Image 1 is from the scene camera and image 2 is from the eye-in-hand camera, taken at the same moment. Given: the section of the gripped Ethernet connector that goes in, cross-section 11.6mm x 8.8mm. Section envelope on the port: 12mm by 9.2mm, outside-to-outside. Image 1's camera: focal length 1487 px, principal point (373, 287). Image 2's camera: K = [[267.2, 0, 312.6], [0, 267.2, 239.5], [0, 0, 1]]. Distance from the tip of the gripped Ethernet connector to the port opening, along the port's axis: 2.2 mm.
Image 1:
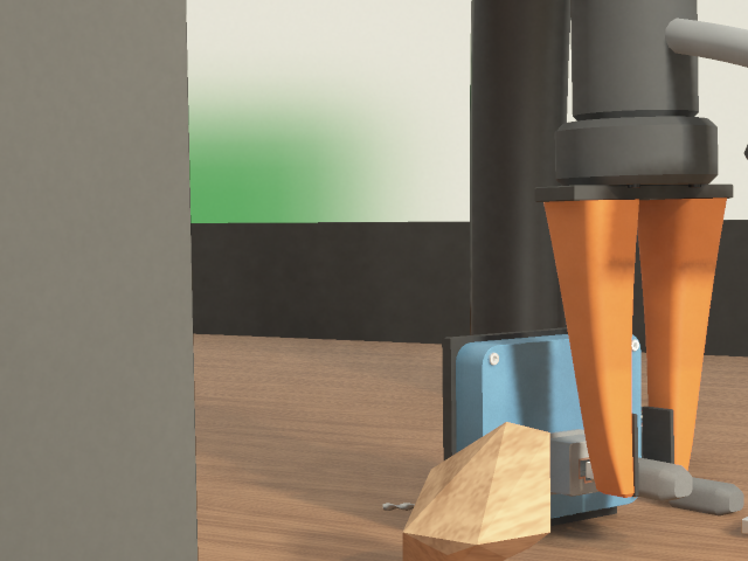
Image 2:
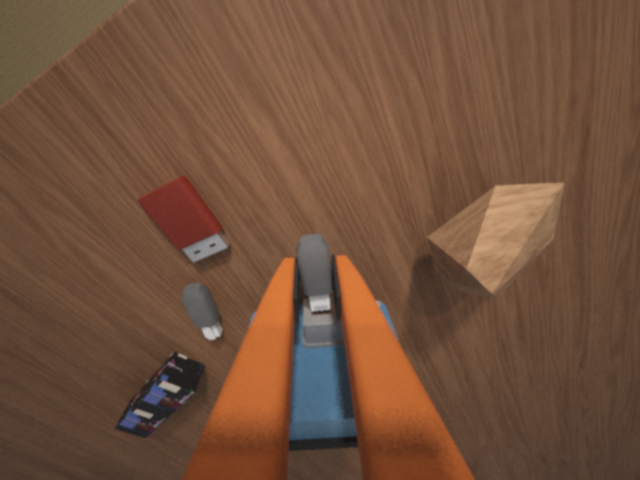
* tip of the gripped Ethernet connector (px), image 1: (594, 468)
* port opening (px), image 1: (590, 467)
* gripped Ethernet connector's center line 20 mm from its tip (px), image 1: (630, 475)
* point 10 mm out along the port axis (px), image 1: (606, 470)
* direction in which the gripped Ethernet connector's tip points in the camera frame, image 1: [-0.63, -0.05, 0.78]
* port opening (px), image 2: (322, 309)
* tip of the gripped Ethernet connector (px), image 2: (320, 306)
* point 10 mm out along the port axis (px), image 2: (321, 297)
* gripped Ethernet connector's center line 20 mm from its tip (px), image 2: (317, 281)
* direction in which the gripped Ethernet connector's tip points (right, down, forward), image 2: [0.13, 0.86, 0.49]
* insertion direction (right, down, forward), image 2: [0.08, 0.86, 0.51]
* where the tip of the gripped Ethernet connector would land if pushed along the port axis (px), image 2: (321, 309)
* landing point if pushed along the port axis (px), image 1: (591, 467)
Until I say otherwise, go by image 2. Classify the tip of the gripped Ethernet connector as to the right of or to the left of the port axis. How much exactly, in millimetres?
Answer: 0.7 mm left
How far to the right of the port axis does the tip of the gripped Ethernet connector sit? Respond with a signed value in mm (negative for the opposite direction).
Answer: -0.7
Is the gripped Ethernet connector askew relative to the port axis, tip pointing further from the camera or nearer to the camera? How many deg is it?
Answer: 1° nearer
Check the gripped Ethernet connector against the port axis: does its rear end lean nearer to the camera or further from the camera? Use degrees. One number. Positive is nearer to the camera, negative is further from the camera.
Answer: -1
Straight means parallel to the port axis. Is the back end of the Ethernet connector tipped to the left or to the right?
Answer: left
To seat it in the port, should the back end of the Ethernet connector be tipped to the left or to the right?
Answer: right
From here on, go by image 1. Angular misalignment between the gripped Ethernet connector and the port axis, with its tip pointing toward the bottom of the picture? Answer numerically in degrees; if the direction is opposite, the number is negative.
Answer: 0
